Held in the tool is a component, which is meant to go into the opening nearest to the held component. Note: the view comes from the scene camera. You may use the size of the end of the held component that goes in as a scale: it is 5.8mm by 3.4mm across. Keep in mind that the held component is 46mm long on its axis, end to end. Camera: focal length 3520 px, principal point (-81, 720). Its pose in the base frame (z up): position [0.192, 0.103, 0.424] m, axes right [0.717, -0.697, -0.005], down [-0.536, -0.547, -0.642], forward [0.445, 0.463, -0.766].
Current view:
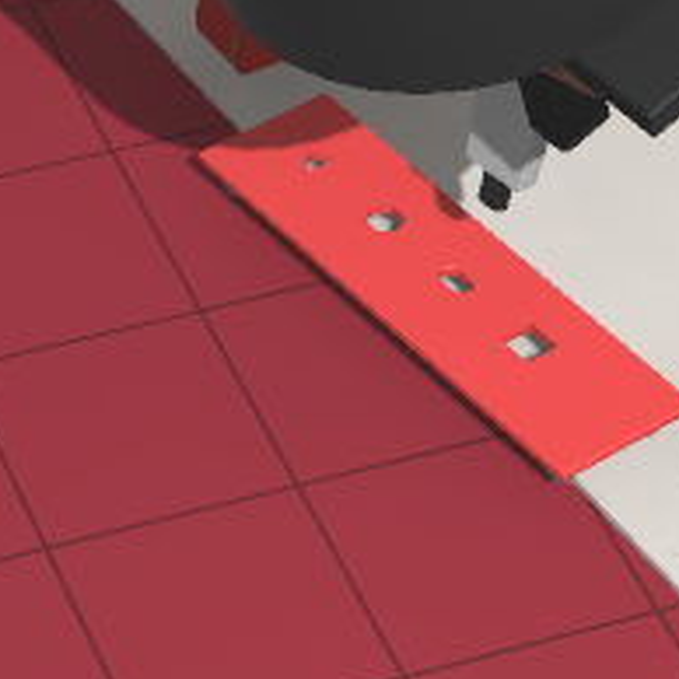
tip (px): (492, 202)
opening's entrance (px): (456, 279)
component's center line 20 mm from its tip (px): (515, 107)
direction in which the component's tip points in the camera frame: [-0.06, 0.67, 0.74]
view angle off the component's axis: 52°
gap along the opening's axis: 18.7 mm
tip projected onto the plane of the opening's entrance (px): (479, 284)
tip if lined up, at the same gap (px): (469, 197)
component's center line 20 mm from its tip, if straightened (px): (507, 110)
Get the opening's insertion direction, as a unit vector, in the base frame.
[0.00, 0.00, -1.00]
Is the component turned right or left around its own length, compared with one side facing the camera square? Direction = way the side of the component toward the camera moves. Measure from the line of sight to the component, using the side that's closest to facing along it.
left
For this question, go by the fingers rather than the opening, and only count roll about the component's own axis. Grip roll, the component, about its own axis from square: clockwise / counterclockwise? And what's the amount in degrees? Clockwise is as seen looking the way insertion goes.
Unclear from this view: somewhere between 26° clockwise and 11° counterclockwise. I'd look again from closer, or from another side.
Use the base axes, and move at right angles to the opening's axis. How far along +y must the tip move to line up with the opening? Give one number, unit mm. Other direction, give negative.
3.6
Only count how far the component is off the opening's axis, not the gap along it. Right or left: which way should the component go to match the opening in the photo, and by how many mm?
Left, 4.0 mm
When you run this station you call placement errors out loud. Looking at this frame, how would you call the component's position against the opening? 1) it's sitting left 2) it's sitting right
2
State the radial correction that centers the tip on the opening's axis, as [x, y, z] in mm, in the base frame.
[-1.9, 3.6, 0.0]
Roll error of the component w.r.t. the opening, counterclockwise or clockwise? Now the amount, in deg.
Unclear from this view: probably between 23° clockwise and 13° counterclockwise. A closer look or another angle would help.
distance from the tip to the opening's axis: 4.1 mm
